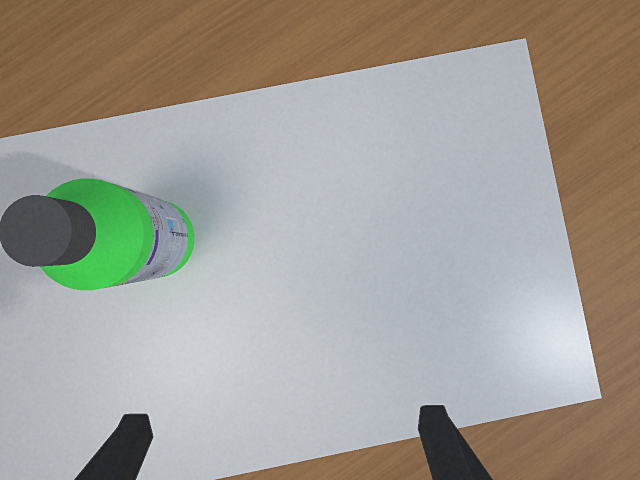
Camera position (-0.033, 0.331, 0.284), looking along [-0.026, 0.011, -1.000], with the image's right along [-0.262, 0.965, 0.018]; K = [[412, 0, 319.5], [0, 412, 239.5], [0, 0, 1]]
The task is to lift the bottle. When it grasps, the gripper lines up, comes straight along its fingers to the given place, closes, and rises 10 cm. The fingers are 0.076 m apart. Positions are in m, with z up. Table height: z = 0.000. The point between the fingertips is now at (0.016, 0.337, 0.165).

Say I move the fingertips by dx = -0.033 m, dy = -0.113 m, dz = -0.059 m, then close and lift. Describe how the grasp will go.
It's held firmly, and lifts cleanly.

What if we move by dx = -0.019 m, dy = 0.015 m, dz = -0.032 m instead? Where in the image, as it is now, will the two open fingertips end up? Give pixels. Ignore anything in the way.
(240, 346) and (449, 341)
